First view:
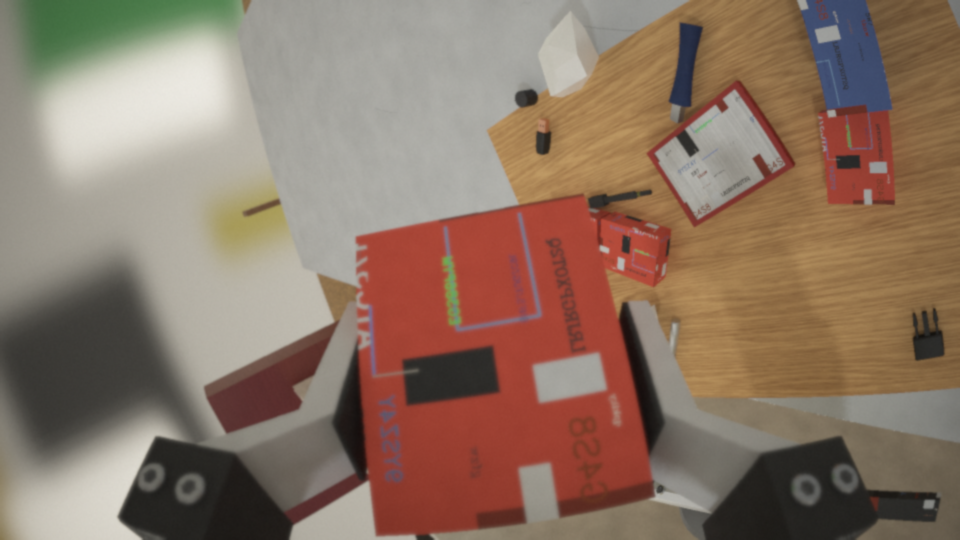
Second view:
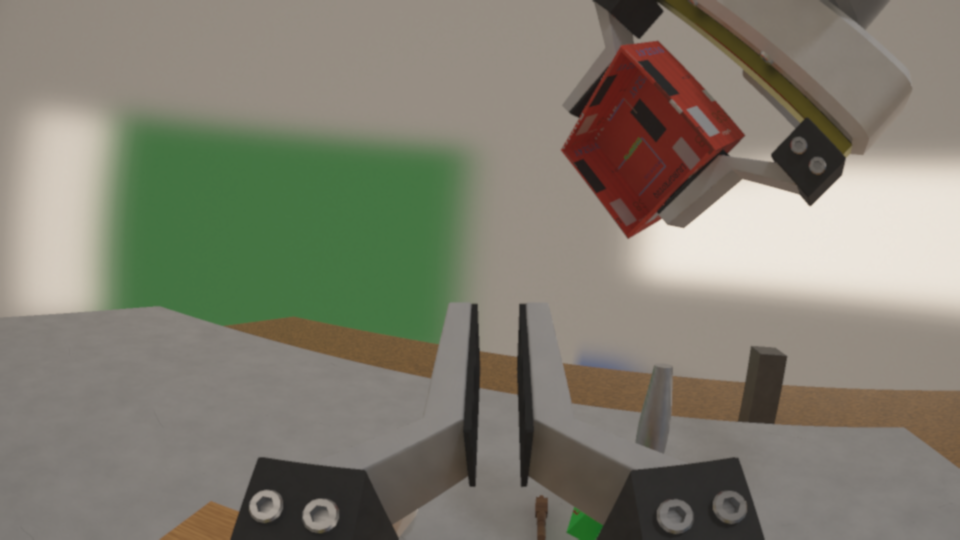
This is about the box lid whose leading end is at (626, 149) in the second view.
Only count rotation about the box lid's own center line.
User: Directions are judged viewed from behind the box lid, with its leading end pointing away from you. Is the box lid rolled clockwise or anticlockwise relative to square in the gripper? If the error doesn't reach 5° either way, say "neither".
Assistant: Anticlockwise
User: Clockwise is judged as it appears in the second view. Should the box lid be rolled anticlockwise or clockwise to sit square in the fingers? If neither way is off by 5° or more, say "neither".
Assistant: Anticlockwise
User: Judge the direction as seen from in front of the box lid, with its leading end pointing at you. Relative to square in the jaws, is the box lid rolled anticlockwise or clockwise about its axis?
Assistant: Clockwise
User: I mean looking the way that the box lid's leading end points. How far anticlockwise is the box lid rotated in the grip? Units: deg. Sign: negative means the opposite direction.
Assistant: 8.6
